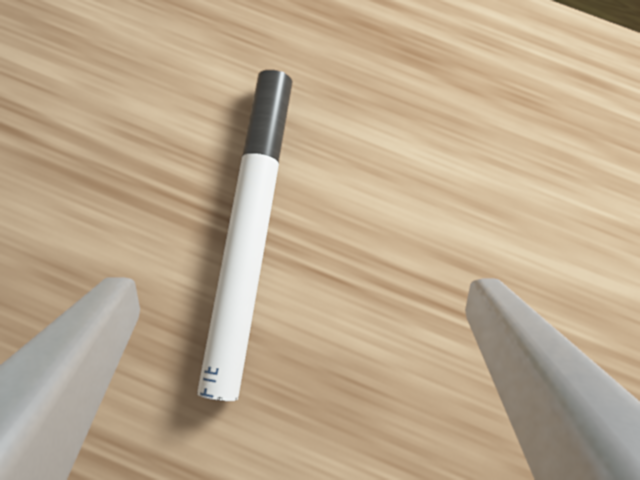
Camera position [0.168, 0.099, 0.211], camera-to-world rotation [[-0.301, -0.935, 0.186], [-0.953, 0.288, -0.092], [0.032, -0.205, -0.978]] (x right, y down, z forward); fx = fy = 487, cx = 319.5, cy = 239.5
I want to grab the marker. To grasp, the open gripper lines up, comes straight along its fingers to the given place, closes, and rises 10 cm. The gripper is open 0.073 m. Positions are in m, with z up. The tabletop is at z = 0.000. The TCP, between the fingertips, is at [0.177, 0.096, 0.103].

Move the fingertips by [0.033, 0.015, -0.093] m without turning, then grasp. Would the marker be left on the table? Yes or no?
No
